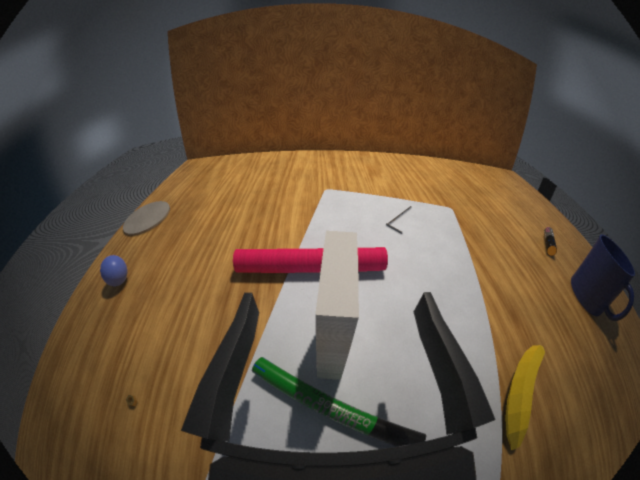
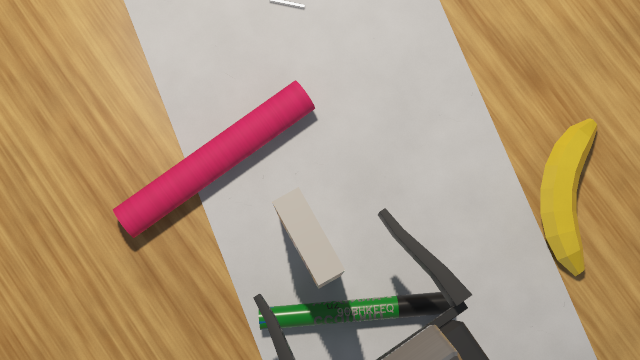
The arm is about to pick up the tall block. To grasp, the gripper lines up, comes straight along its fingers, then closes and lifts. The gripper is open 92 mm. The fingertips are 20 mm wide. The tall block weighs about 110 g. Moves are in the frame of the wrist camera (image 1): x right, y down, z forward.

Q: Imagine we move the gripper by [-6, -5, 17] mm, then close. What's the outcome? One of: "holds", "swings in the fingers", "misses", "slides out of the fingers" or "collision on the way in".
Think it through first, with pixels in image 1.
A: Open fingertips: [253, 288] and [399, 289]
Their height above the table: 77 mm
Way in: clear.
The fingers overlap it by 34 mm from their tips.
Width at the pads: 20 mm
Once gripped, the pads press on it head-on.
Weight: about 110 g
Center of mass: [334, 317]
The pads can hold that.
Answer: holds

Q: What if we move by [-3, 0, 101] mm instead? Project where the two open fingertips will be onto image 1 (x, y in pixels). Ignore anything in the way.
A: [280, 276] and [374, 276]

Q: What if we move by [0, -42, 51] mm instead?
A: [272, 231] and [393, 232]
